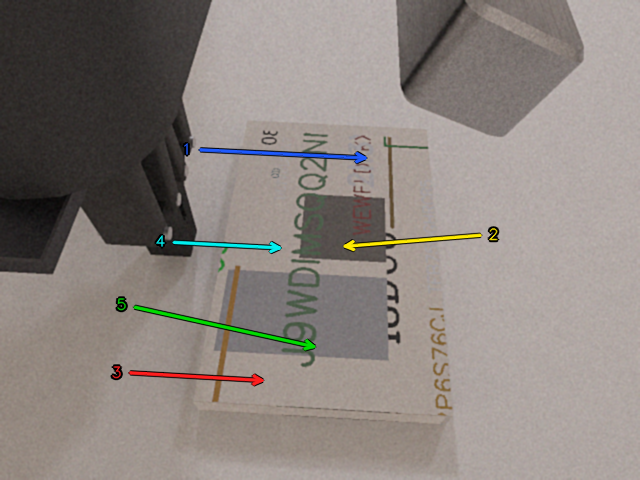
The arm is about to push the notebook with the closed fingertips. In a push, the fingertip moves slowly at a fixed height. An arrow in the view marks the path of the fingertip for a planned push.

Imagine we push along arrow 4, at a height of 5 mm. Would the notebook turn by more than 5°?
No
